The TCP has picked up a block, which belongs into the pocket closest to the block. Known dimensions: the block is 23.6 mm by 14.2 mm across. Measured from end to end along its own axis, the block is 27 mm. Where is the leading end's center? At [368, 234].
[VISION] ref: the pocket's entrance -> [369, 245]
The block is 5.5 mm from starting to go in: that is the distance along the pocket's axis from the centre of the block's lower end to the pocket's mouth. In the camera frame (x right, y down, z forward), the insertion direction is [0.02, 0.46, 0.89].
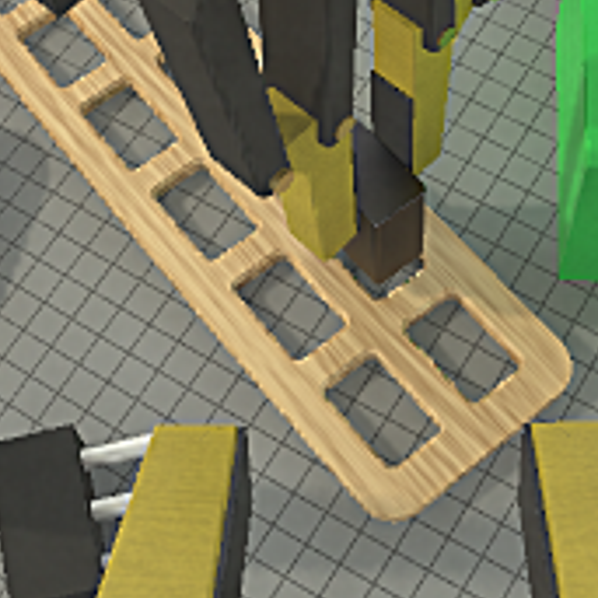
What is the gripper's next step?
It's lined up and straight, so guide it straight in.
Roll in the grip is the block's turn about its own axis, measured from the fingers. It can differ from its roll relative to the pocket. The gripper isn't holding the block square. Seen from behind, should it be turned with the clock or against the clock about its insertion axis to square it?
It should be turned against the clock.
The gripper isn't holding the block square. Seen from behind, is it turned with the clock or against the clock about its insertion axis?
It's turned with the clock.
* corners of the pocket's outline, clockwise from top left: [311, 228], [360, 192], [428, 262], [378, 300]
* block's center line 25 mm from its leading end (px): [366, 176]
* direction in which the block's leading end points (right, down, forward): [0.02, 0.46, 0.89]
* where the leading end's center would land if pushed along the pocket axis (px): [369, 245]
